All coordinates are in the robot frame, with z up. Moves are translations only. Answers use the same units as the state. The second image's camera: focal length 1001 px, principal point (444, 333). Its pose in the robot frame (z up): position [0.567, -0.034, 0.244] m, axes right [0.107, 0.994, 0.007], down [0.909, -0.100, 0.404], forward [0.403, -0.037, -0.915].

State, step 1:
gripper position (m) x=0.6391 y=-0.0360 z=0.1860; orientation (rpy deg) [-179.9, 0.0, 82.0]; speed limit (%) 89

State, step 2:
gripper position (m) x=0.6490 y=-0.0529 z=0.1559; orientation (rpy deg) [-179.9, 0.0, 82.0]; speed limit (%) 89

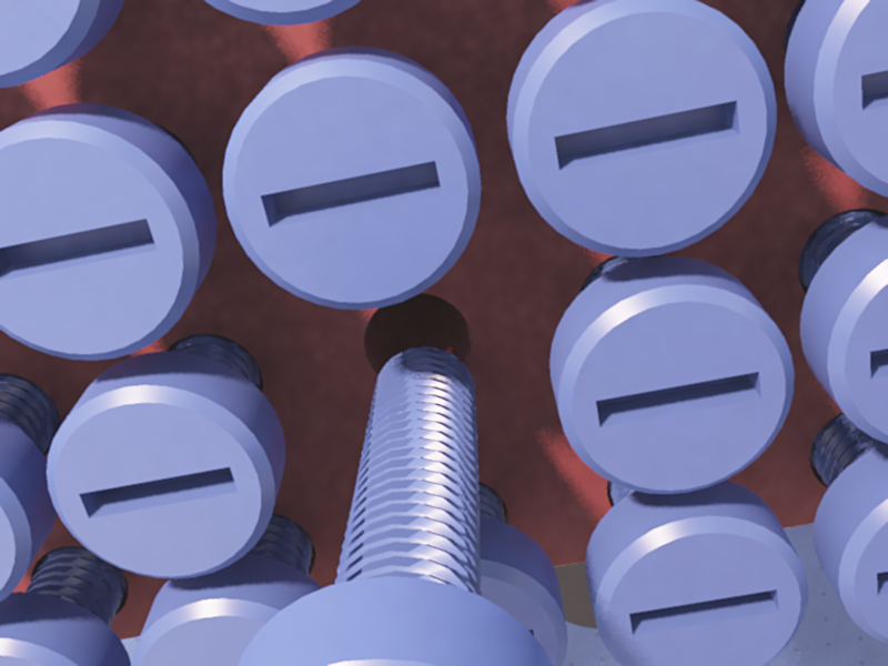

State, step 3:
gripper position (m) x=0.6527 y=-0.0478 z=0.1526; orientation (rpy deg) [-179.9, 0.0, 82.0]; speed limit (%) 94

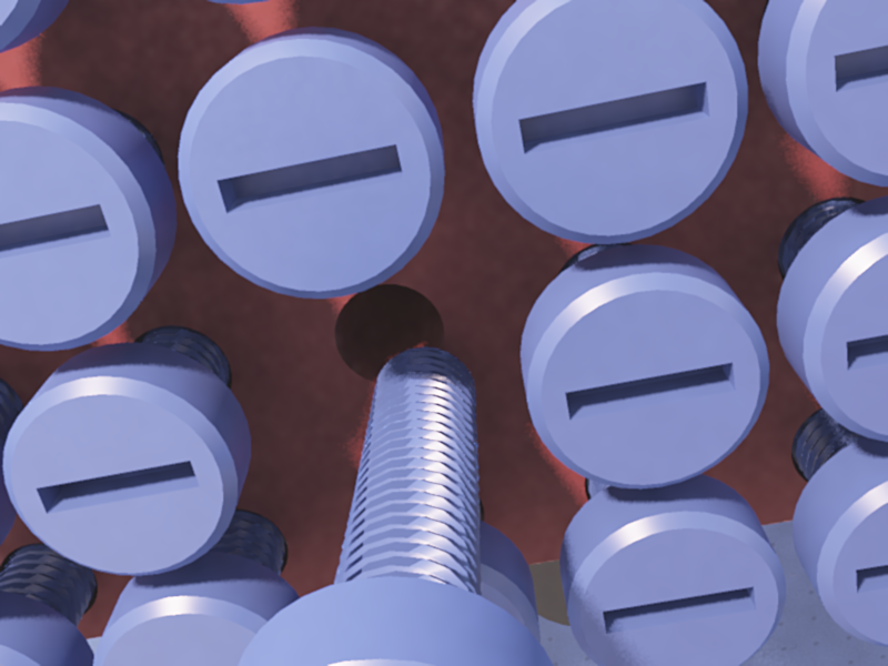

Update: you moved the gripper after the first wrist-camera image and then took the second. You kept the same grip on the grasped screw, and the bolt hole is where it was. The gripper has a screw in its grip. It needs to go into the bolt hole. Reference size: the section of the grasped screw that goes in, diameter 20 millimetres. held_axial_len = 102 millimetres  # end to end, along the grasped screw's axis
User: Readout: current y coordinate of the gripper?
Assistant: -0.0478 m

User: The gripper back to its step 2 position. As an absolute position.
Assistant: x=0.6490 y=-0.0529 z=0.1559
